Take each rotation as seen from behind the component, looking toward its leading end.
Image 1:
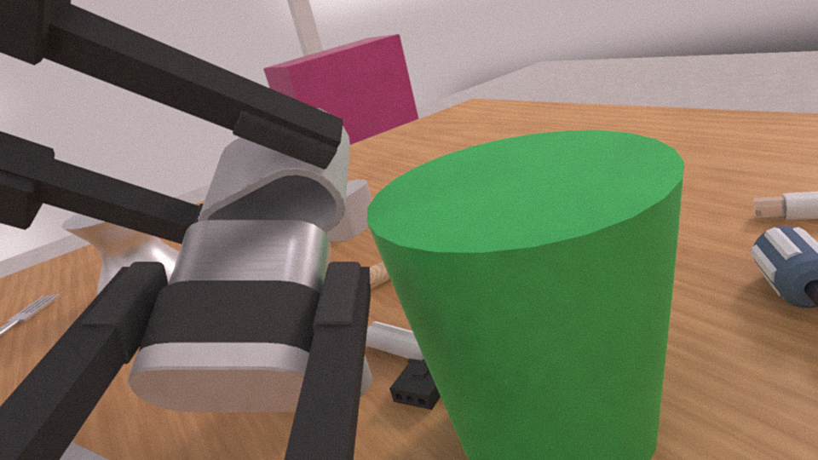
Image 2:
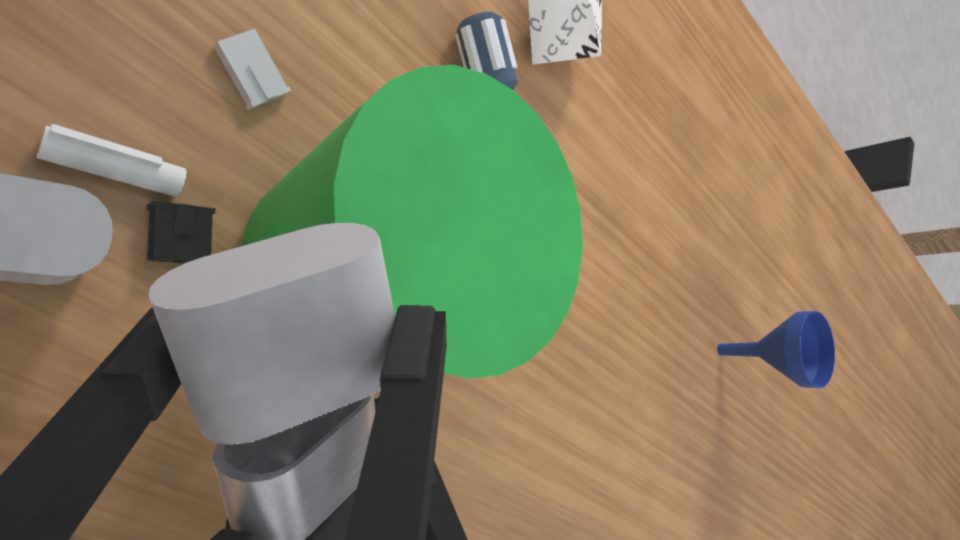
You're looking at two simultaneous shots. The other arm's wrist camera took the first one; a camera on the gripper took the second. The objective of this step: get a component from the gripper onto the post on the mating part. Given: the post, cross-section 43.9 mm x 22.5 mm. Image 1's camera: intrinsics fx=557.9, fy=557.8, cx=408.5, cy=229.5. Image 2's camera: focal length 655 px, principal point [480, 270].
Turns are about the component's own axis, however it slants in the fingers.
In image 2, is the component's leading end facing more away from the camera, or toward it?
away
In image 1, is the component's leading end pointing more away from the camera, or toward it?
toward
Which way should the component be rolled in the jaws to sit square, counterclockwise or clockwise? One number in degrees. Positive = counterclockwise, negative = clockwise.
-30
